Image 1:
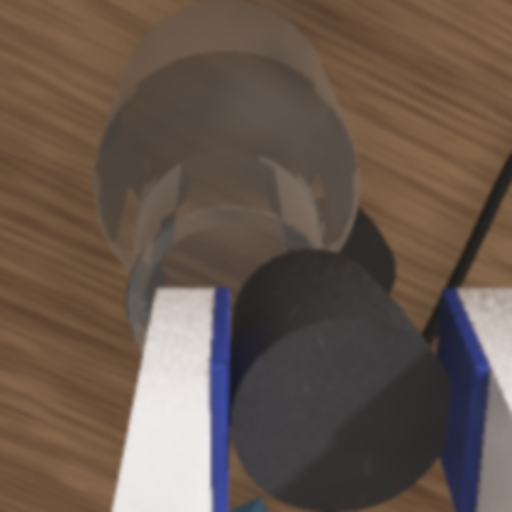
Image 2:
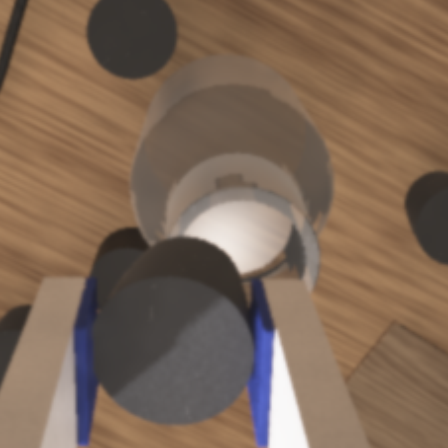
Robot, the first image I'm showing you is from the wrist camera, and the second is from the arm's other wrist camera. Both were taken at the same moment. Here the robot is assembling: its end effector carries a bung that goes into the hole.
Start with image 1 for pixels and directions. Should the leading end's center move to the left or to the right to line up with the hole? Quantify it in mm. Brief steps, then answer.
Leading end at (307, 318), hole at (229, 305)
Gap along the axis ≈ 10.7 mm
Pushed straight in, it lands at (302, 291)
Its miss has a component of 73.2 px to the right
Scale that way ≈ 5.87 px/mm
Offset = 73.2 / 5.87 = 12.5 mm
=> Left, 12.5 mm
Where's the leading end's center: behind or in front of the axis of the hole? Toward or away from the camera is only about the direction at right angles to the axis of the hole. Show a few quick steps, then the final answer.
Image 1: leading end at (307, 318), hole at (229, 305)
Image 2: leading end at (186, 289), hole at (241, 262)
Let g be the gap along the axis, d the offset away from image 1's camera, and s the offset to the right in image 1
s ≈ 12.5 mm
In image 1 it looks 2.5 mm out along the axis: 0.42 g + 0.9 d - 0.07 s = 2.5
In image 2 it looks 4.2 mm out along the axis: 0.35 g - 0.94 d - 0.05 s = 4.2
Solving: g = 10.6 mm, d = -1.2 mm
=> In front
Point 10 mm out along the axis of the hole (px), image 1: (230, 331)
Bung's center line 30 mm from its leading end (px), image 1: (341, 414)
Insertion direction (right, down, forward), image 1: [-0.01, -0.38, 0.92]
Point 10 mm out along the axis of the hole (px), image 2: (243, 278)
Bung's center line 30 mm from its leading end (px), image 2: (171, 350)
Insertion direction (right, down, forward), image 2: [0.03, -0.34, 0.94]
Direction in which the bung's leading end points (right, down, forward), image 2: [0.10, -0.34, 0.94]
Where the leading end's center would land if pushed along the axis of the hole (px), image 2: (186, 271)
